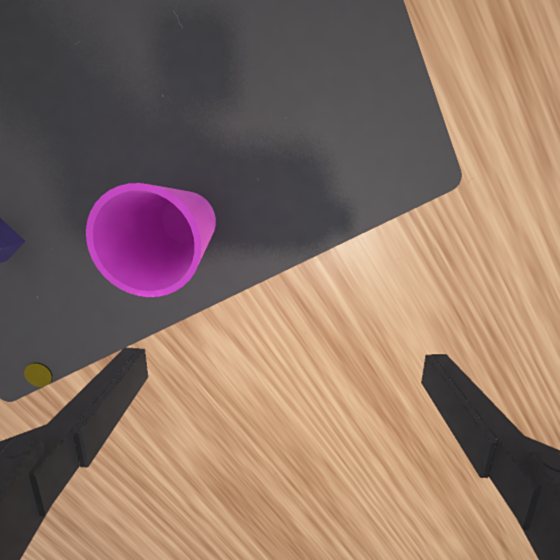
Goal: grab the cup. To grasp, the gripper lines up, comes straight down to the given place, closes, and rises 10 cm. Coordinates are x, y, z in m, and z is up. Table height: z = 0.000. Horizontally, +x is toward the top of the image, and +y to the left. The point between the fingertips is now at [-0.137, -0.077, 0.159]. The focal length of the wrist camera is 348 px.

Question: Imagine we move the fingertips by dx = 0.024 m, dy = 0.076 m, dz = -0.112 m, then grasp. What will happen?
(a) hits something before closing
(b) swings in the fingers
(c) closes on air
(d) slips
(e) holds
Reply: e

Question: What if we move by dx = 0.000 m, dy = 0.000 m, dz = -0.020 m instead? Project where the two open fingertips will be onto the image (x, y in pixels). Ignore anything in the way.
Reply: [166, 336] and [403, 340]

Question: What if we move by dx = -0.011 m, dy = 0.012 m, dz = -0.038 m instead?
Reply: [156, 340] and [361, 344]

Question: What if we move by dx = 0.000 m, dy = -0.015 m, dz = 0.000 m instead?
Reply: [191, 362] and [467, 368]

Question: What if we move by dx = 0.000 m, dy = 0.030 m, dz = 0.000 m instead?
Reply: [59, 361] and [332, 367]

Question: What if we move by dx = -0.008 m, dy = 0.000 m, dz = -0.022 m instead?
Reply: [170, 350] and [400, 355]

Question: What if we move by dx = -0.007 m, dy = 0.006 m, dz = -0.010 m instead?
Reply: [143, 363] and [393, 368]

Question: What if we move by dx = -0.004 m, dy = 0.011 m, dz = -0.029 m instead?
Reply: [148, 335] and [368, 339]

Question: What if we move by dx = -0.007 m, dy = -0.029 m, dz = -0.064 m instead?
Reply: [251, 309] and [431, 312]
